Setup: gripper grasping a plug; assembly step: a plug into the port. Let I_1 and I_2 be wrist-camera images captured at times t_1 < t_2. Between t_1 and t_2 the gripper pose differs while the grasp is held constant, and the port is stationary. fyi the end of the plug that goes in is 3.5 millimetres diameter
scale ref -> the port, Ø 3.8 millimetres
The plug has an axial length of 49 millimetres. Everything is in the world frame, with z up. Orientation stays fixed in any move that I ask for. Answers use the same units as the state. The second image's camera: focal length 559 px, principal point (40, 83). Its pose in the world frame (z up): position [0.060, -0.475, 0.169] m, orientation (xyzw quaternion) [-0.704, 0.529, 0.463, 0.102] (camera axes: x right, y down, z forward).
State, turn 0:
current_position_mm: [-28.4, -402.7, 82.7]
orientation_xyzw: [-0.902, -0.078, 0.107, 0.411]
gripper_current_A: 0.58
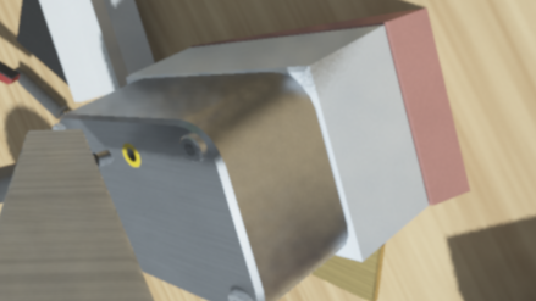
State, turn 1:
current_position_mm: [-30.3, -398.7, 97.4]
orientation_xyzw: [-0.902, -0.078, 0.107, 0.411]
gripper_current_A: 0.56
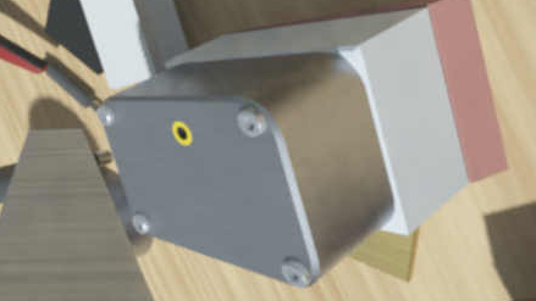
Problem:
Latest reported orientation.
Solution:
[-0.902, -0.078, 0.107, 0.411]
